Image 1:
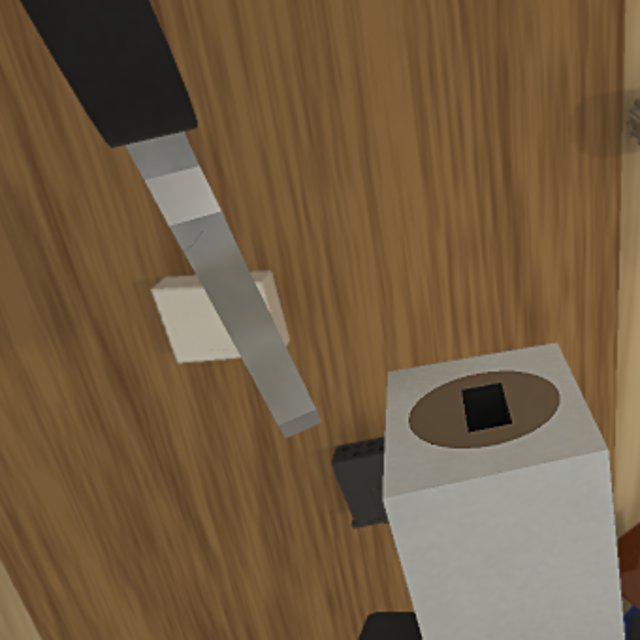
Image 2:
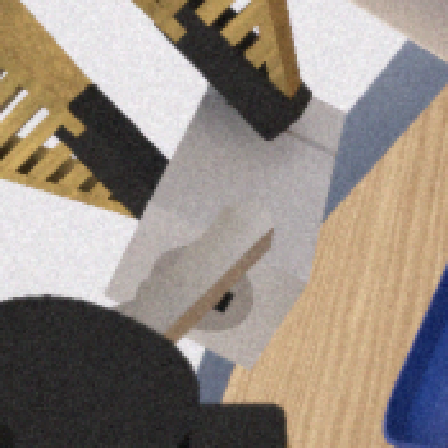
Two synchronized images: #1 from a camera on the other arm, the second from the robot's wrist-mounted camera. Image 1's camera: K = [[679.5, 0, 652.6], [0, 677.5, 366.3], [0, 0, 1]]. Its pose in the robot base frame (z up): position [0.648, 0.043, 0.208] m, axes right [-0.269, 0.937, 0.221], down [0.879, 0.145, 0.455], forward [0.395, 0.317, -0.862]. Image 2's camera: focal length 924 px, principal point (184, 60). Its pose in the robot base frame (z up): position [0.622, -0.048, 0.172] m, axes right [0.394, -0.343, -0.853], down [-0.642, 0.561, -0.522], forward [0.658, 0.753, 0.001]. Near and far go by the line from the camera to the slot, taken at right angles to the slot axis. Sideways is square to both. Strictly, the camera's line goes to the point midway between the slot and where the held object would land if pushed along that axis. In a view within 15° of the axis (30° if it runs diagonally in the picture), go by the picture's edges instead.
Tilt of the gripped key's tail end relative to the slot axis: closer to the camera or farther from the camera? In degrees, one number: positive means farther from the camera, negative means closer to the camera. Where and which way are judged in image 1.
-17

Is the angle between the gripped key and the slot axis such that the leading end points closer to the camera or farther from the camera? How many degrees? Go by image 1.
Farther, 17°

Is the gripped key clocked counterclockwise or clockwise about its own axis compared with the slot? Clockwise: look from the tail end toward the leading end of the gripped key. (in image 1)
Counterclockwise

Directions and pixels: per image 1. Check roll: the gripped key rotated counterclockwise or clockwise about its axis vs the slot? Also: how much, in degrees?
Counterclockwise, 19°

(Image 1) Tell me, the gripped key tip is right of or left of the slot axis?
Left

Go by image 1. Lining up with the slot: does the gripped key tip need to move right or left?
Right

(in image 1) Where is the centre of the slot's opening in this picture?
(485, 406)

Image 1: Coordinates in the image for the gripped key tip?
(299, 422)

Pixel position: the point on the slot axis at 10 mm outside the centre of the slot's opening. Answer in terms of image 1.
(465, 297)

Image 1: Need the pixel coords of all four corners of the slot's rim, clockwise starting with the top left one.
(461, 390), (501, 382), (512, 424), (468, 433)

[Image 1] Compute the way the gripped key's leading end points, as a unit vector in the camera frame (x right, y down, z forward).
[-0.03, 0.71, 0.70]

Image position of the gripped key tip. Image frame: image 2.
(256, 214)

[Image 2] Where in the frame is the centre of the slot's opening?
(201, 289)

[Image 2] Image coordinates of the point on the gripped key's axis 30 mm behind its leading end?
(96, 361)

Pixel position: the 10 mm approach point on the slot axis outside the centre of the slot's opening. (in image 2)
(178, 349)

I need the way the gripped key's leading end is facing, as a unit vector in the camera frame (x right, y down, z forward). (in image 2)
[0.50, -0.27, 0.82]

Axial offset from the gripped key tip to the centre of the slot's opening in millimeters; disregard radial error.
1.2 mm

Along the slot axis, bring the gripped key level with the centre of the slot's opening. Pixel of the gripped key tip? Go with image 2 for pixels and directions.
(258, 207)

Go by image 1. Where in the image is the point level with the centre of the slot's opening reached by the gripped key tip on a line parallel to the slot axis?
(304, 435)

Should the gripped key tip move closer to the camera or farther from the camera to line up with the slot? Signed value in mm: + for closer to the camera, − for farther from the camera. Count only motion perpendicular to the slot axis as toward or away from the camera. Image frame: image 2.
-14.2

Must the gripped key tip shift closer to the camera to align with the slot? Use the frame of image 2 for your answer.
No

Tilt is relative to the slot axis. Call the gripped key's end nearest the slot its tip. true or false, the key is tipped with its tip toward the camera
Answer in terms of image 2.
false
